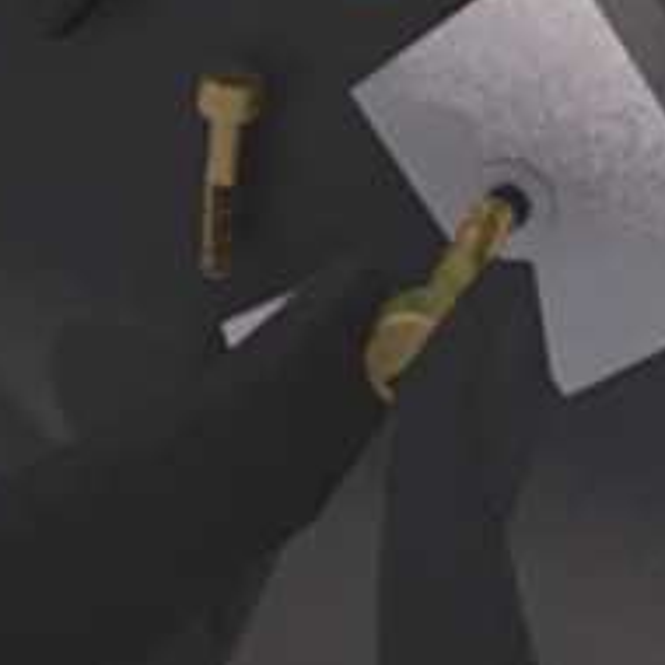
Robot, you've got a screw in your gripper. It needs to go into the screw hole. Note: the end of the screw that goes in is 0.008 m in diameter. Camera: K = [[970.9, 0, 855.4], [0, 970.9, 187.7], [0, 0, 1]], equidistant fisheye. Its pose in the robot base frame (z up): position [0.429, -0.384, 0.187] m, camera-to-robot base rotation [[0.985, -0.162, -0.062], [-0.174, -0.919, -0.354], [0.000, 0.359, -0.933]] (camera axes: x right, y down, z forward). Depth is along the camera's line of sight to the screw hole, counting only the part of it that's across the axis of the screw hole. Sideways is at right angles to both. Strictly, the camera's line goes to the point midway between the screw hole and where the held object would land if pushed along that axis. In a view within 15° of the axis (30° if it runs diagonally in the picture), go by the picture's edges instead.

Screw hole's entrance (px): (506, 208)
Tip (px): (491, 217)
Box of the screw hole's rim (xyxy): [483, 185, 529, 230]
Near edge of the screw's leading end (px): (504, 201)
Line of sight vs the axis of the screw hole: 30°
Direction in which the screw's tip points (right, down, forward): [-0.15, -0.35, 0.93]
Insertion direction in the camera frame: [0.00, -0.36, 0.93]
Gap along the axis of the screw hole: 6 mm
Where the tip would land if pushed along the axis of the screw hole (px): (502, 205)
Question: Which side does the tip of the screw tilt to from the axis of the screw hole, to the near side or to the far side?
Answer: Far side
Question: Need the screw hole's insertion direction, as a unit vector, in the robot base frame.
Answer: [0.00, 0.00, -1.00]
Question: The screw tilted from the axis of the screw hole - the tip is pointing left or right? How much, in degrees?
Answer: 6° left
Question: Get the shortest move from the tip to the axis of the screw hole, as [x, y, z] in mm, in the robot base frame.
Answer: [0.6, -0.7, 0.0]
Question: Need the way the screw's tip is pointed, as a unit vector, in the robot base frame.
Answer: [-0.15, 0.02, -0.99]
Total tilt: 9°
